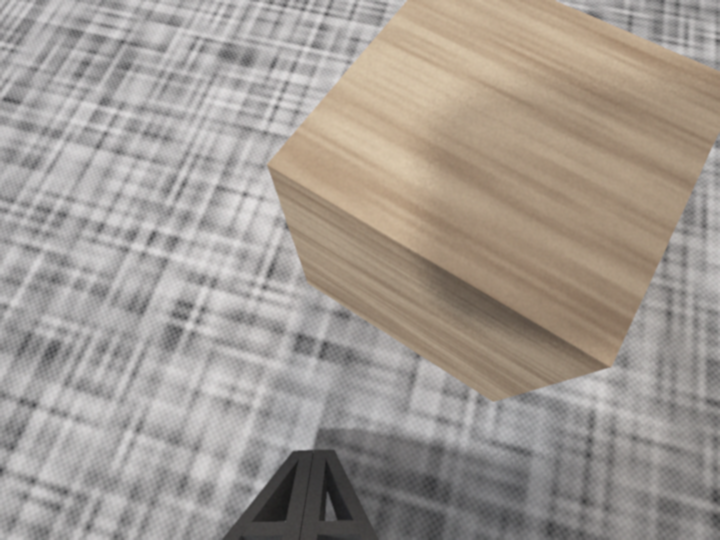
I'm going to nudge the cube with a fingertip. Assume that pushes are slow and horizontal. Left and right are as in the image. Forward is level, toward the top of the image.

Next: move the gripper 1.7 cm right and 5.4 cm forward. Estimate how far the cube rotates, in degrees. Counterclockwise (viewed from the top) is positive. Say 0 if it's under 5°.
-23
